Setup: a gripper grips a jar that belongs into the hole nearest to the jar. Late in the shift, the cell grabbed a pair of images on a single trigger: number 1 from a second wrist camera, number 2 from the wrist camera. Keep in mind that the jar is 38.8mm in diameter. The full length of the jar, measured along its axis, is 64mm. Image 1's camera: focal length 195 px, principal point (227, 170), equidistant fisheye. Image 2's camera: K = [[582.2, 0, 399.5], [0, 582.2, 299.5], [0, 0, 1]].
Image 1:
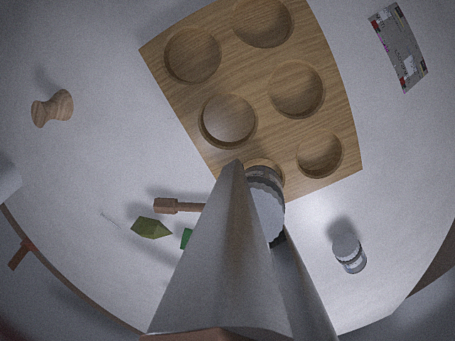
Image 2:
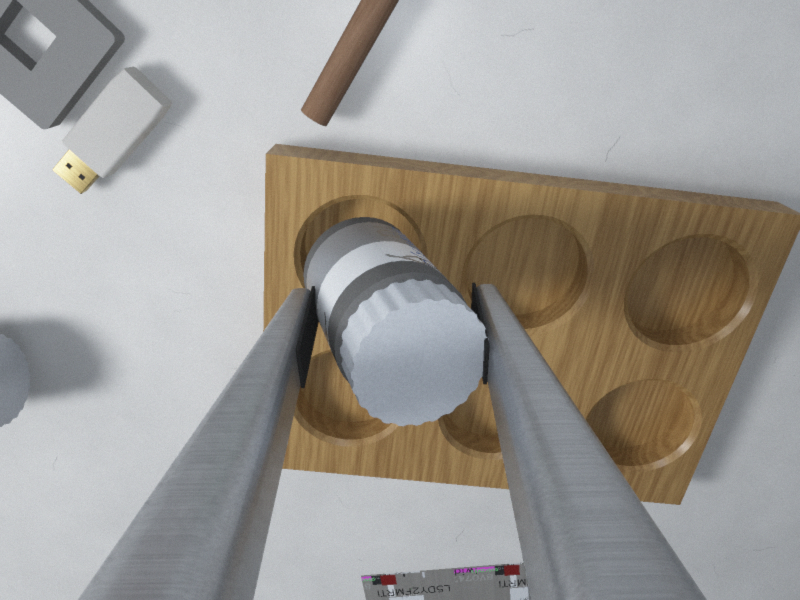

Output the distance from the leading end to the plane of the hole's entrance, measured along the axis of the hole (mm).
8.4 mm

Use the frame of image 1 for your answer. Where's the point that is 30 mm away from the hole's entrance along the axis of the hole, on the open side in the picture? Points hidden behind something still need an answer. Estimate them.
(262, 201)

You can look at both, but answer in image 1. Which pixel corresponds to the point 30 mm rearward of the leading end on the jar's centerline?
(256, 198)

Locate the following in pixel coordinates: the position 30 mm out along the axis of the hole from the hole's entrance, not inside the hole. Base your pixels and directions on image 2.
(354, 296)

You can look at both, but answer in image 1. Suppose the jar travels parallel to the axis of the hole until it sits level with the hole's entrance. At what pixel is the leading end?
(259, 181)

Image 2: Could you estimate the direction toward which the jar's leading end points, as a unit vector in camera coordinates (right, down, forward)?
[-0.31, -0.42, 0.85]

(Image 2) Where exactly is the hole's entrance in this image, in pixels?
(360, 260)

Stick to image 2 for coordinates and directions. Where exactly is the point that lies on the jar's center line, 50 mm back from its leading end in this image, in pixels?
(405, 339)

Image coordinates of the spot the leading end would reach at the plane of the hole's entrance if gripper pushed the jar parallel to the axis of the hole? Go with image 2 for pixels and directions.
(360, 260)

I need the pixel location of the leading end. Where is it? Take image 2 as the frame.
(359, 269)

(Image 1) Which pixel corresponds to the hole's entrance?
(259, 181)

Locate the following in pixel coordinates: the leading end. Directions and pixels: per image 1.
(259, 186)

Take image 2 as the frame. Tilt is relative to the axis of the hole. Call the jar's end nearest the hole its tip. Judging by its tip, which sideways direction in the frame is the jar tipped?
Left
